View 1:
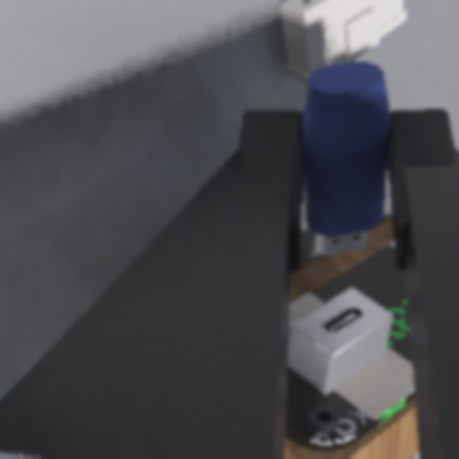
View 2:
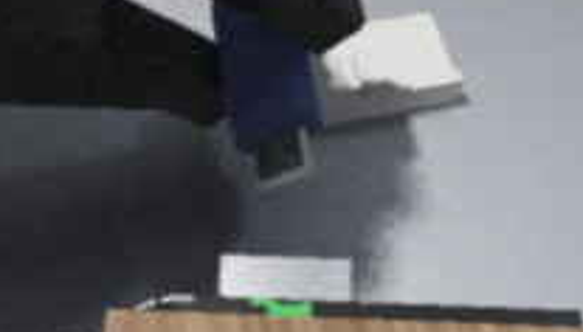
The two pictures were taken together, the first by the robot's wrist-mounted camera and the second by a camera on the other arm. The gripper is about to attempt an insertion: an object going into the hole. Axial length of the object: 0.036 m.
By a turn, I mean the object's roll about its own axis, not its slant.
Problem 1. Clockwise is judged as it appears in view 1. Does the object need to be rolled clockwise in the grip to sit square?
Yes
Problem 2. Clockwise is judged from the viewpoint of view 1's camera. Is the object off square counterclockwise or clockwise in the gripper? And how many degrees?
Counterclockwise, 16°
